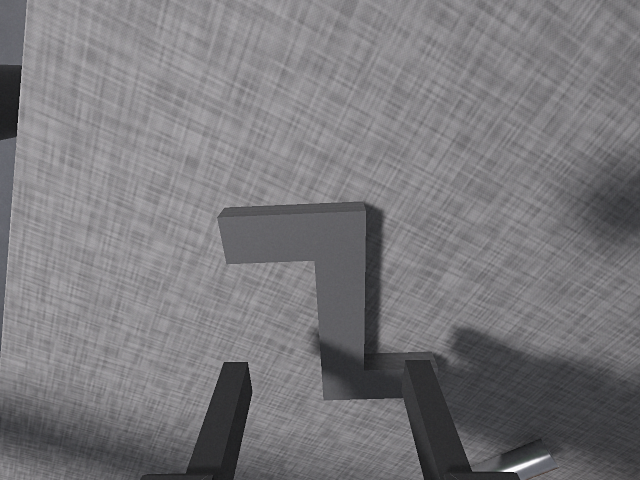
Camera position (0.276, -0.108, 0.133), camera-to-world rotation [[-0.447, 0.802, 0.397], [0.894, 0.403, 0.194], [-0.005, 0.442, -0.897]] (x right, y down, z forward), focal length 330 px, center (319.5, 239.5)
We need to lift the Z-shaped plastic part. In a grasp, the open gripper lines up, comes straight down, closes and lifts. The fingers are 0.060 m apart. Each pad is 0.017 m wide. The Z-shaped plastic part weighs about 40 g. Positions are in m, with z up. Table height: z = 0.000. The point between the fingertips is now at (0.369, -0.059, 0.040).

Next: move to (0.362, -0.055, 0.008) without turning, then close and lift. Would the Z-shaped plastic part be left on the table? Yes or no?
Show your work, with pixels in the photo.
Open fingertips: (277, 314) and (404, 312)
Their height above the table: 0.008 m
Way in: clear.
The fingers overlap it by 0.004 m from their tips.
Width at the pads: 0.021 m
Once gripped, the pads press on it head-on.
Weight: about 40 g
Center of mass: (340, 312), 0.001 m horizontally from the middle of where it's gripped
The pads can hold that.
Answer: No

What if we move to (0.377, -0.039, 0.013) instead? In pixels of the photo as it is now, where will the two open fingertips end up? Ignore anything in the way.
(293, 355) and (417, 353)

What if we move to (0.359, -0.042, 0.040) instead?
(299, 374) and (453, 372)

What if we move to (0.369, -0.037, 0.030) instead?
(303, 372) and (442, 371)

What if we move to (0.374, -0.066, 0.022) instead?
(241, 345) and (375, 343)

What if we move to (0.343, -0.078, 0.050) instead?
(220, 330) and (404, 328)

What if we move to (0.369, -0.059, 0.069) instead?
(233, 450) and (425, 448)

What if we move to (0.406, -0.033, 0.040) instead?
(275, 447) and (407, 446)

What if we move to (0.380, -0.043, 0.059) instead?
(273, 449) and (437, 448)
